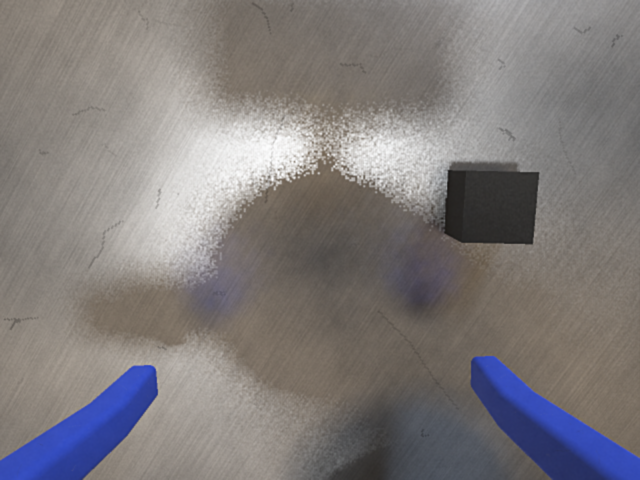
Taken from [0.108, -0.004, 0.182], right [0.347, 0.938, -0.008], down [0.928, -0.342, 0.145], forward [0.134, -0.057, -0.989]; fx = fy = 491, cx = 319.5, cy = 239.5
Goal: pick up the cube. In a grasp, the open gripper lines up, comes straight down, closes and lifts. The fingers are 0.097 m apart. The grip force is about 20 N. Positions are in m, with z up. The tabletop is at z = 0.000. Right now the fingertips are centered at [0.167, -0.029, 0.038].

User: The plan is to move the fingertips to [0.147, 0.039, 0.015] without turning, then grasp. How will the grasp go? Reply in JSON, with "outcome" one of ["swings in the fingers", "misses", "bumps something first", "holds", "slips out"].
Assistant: {"outcome": "holds"}
